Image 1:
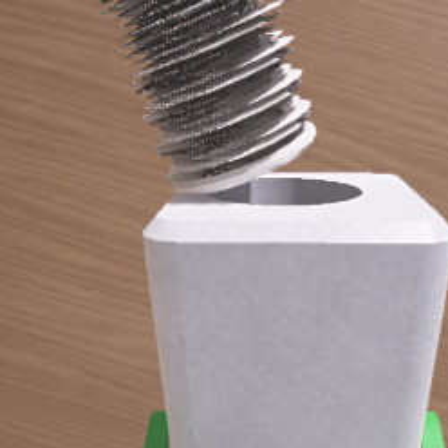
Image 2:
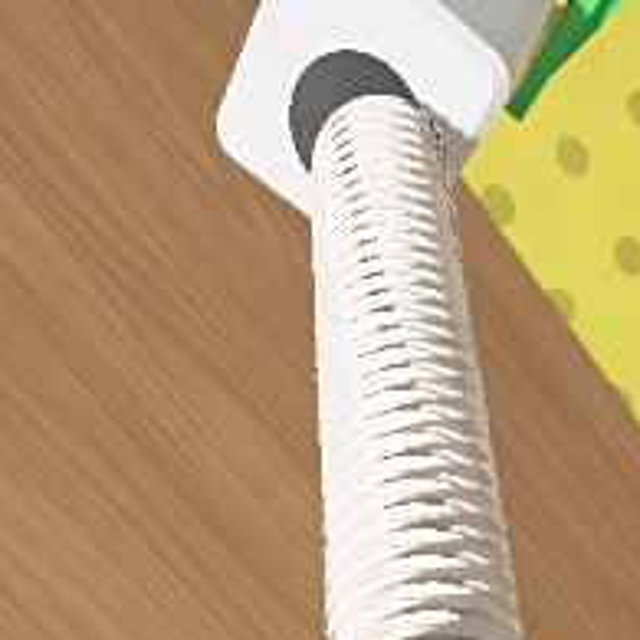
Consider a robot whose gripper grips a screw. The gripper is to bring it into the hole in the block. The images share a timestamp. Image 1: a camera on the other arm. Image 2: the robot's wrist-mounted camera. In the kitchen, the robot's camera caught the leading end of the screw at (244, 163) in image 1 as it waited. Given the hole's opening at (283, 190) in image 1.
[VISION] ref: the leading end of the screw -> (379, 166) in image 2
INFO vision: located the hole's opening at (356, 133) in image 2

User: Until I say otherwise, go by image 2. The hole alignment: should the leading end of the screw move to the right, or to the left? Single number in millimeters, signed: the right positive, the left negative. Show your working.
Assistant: Leading end at (379, 166), hole at (356, 133)
Gap along the axis ≈ 3.2 mm
Pushed straight in, it lands at (385, 155)
Its miss has a component of 28.2 px to the right
Scale that way ≈ 6.66 px/mm
Offset = 28.2 / 6.66 = 4.2 mm
=> -4.2
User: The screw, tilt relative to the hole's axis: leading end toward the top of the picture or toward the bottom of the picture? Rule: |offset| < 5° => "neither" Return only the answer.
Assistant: neither
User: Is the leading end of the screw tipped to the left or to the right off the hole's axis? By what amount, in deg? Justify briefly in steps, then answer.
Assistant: Leading end at (379, 166)
50 mm back along its center line: (401, 397)
If it were straight, that would be at (257, 365)
The difference has a component of 136.1 px to the right
At about 8.18 px/mm, that's 136.1 / 8.18 = 16.6 mm
Its back end leans asin(16.6 / 50) = 19° that way, so its leading end points to the left
=> 19° left
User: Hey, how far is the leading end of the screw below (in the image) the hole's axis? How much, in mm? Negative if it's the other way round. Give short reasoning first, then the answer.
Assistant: Leading end at (379, 166), hole at (356, 133)
Gap along the axis ≈ 3.2 mm
Pushed straight in, it lands at (385, 155)
Its miss has a component of 18.9 px toward the bottom of the picture
Scale that way ≈ 7.54 px/mm
Offset = 18.9 / 7.54 = 2.5 mm
=> 2.5
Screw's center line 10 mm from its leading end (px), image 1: (213, 73)
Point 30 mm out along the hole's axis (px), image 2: (287, 238)
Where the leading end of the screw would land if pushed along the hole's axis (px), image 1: (245, 189)
